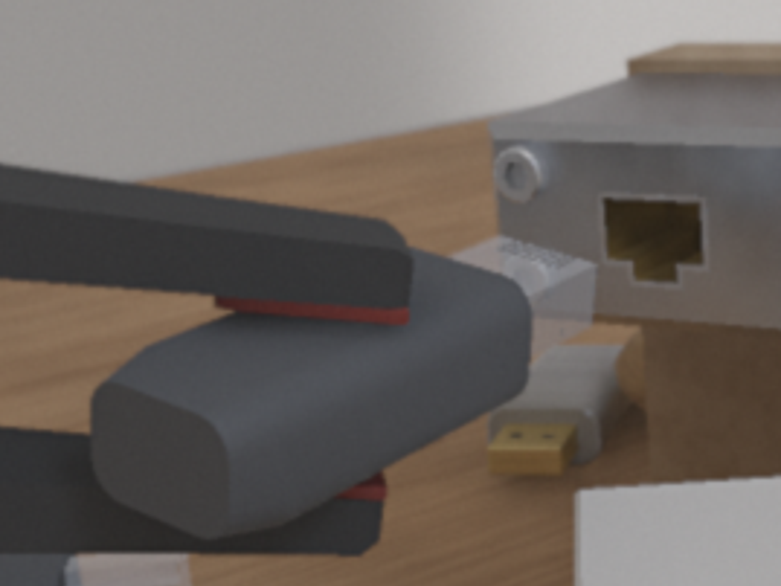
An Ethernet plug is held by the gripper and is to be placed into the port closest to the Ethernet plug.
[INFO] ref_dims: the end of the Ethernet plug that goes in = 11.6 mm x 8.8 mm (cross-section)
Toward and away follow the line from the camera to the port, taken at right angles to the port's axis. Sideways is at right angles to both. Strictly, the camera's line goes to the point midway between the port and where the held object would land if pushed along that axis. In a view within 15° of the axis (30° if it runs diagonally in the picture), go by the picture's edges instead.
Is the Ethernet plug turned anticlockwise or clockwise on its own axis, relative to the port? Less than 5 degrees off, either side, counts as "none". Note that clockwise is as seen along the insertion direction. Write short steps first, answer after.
Across its leading end, its midline runs from (543, 321) to (549, 238)
Matched to the port, that would run from (550, 322) to (543, 237)
So it's rolled about 10° clockwise
Answer: clockwise
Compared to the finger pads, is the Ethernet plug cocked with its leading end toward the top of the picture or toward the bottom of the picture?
up
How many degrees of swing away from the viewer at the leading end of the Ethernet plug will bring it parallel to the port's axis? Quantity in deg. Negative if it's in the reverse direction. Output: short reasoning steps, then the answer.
Leading end at (546, 280)
50 mm back along its center line: (191, 444)
If it were straight, that would be at (218, 437)
The difference has a component of 27.8 px away from the viewer
At about 9.09 px/mm, that's 27.8 / 9.09 = 3.1 mm
Its tail end leans asin(3.1 / 50) = 4° that way, so its leading end points toward the viewer
Answer: +4
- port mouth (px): (653, 231)
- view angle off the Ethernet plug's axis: 38 degrees
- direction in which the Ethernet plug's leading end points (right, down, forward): [0.55, -0.30, 0.78]
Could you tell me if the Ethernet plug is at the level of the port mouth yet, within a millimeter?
no
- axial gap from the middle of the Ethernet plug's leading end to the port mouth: 22.6 mm
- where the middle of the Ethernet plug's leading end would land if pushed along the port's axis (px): (651, 230)
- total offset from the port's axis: 0.3 mm
